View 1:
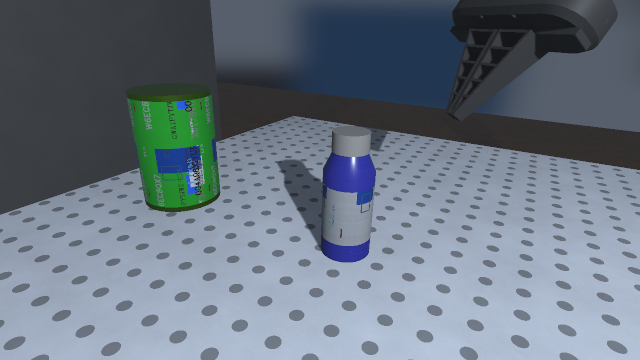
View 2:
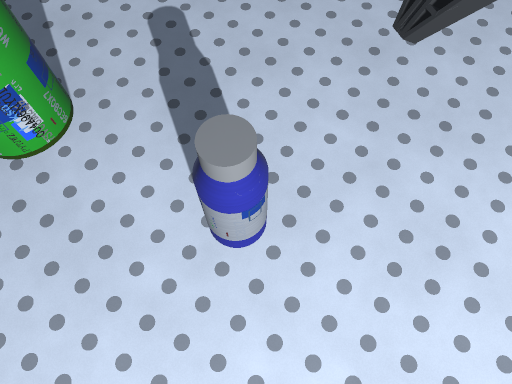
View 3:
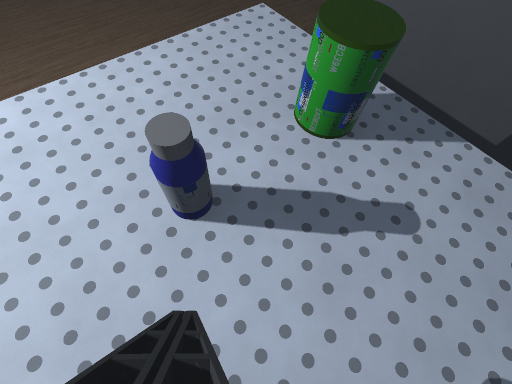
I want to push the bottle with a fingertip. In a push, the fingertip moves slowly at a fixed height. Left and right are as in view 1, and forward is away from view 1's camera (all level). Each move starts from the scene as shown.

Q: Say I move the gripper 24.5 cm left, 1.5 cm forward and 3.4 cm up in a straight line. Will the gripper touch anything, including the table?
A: No.

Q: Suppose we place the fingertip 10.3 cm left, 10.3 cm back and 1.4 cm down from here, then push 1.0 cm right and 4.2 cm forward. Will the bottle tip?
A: Yes.

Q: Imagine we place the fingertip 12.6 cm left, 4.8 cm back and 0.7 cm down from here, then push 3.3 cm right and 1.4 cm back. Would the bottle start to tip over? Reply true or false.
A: true

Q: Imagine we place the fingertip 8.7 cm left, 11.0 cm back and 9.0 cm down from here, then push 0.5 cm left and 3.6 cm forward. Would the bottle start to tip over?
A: No.

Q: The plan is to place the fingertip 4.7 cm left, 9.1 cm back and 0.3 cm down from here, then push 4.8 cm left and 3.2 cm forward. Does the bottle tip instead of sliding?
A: Yes

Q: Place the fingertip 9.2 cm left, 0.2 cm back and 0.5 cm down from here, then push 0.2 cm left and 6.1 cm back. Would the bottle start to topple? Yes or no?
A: Yes
